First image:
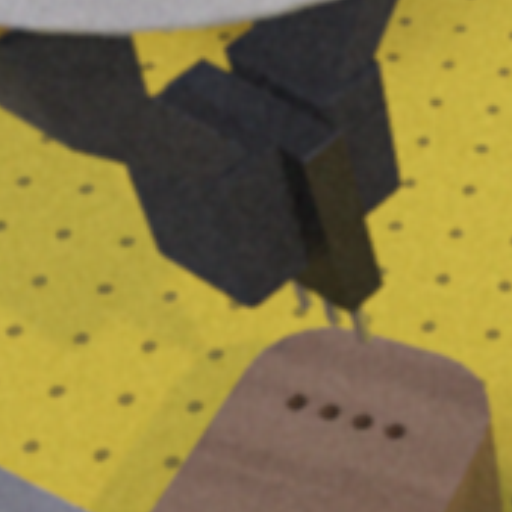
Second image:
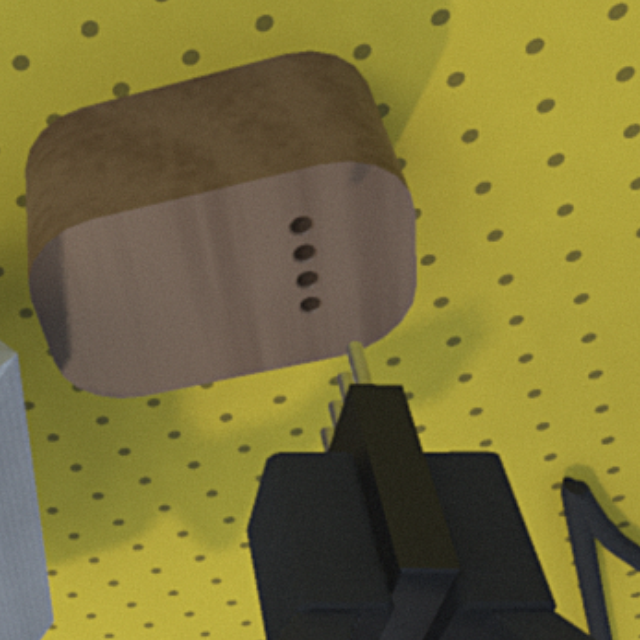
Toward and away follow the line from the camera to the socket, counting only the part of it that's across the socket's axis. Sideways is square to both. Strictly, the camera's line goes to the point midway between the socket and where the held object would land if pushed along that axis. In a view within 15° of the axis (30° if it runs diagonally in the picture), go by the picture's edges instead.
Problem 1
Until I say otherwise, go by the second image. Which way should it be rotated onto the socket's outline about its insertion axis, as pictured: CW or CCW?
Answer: CCW
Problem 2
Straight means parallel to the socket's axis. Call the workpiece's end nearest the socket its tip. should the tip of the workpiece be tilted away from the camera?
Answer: no
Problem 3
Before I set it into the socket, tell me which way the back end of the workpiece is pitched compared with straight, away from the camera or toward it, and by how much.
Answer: Toward the camera by 2°
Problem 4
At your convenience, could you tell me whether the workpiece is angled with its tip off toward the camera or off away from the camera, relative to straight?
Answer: Away
